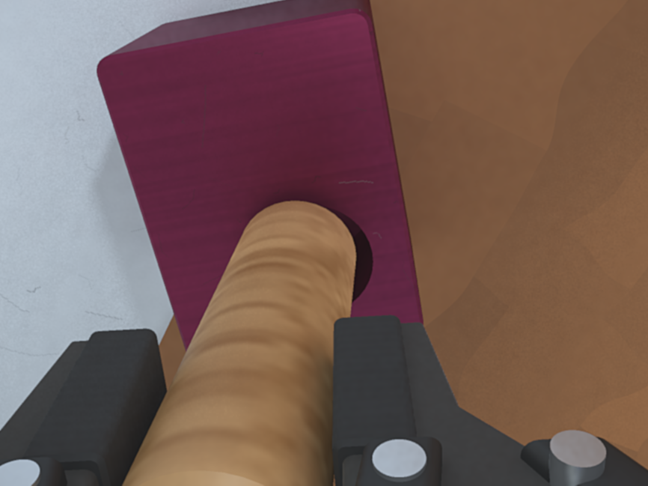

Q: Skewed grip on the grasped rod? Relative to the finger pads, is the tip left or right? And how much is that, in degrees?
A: Right, 4°
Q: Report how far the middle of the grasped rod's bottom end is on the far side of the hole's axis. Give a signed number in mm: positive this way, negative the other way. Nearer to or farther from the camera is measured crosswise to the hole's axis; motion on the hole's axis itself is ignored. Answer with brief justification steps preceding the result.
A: Tip at [298, 253], hole at [311, 261]
Gap along the axis ≈ 2.2 mm
Pushed straight in, it lands at [299, 247]
Its miss has a component of 12.0 px closer to the camera
Scale that way ≈ 4.98 px/mm
Offset = 12.0 / 4.98 = 2.4 mm
Final answer: -2.4
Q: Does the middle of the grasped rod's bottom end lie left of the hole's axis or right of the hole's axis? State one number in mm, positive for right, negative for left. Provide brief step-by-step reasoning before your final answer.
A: Tip at [298, 253], hole at [311, 261]
Gap along the axis ≈ 2.2 mm
Pushed straight in, it lands at [299, 247]
Its miss has a component of 14.7 px left
Scale that way ≈ 5.53 px/mm
Offset = 14.7 / 5.53 = 2.7 mm
Final answer: -2.7
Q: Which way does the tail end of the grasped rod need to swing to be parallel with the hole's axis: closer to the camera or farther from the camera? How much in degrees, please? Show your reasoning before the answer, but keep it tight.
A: If it were straight, the grasped rod would be seen about 26° from end-on
It's seen about 25° from end-on
Its tail end leans 26 - 25 = 1° closer to the camera, so its tip points farther from the camera
Final answer: Farther, 1°
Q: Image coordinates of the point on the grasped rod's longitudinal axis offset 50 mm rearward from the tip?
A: [247, 433]
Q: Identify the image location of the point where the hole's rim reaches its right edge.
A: [372, 271]
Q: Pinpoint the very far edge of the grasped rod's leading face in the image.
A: [291, 298]
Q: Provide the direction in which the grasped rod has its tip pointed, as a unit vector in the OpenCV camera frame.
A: [0.05, -0.37, 0.93]
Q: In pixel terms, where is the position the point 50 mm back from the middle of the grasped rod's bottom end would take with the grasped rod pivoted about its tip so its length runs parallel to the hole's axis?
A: [263, 441]
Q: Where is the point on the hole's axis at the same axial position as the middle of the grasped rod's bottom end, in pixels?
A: [311, 267]
